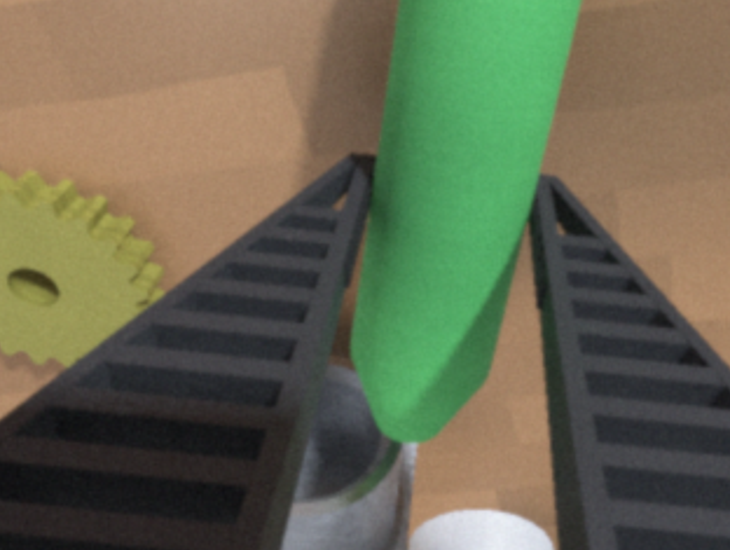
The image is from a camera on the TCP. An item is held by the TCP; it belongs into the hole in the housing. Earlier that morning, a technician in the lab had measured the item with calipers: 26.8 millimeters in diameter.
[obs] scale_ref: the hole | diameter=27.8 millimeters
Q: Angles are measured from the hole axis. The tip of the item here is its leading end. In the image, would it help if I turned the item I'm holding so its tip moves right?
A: Yes

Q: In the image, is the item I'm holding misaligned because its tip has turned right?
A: No

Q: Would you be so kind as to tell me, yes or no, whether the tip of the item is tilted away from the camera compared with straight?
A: No

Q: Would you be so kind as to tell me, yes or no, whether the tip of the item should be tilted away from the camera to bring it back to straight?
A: Yes

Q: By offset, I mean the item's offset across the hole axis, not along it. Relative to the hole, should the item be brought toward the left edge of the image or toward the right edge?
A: It should be brought toward the left edge.

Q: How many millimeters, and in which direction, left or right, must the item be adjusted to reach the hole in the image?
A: 18.9 mm, left

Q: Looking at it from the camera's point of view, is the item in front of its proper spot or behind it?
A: front

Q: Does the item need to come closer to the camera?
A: No.

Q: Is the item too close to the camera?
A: Yes.
